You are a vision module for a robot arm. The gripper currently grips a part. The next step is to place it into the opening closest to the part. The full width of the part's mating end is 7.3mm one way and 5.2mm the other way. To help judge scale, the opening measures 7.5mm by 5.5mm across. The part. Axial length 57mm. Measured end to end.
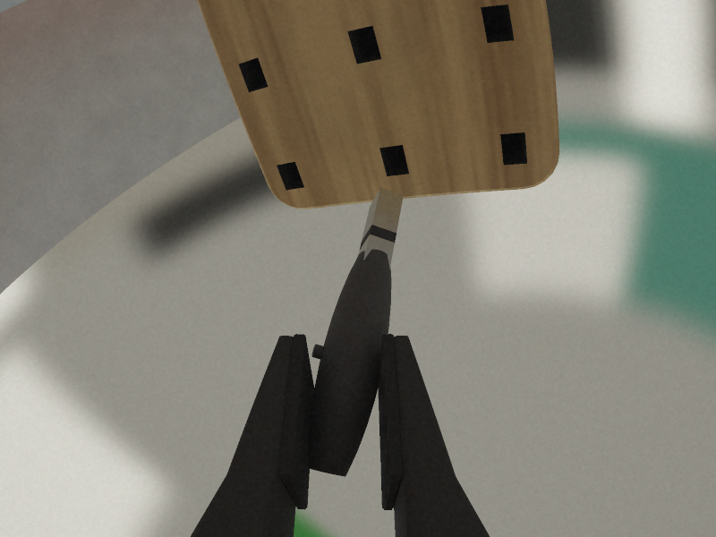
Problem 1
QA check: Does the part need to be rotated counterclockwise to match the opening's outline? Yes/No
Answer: Yes

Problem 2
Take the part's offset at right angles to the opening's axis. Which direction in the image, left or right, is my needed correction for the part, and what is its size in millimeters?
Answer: Left, 1.5 mm

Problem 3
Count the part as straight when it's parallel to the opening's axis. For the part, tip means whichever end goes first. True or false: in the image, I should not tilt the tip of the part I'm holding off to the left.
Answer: True

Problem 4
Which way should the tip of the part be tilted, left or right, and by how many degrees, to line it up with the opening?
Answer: Right, 7 degrees

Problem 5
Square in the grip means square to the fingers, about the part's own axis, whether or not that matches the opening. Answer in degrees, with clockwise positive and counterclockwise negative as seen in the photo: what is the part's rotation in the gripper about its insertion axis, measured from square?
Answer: +17°

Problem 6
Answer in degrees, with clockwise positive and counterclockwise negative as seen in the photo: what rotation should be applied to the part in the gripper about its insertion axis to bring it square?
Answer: -17°

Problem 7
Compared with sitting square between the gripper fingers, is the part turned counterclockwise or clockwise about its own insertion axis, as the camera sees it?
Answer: Clockwise

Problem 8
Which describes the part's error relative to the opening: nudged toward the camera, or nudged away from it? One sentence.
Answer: It's nudged away from the camera.

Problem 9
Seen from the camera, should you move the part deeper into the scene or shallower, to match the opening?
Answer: Shallower

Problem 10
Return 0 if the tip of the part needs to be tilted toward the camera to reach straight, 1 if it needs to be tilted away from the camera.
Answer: 1

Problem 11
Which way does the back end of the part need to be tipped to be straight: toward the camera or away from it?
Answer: The back end needs to be tipped toward the camera.
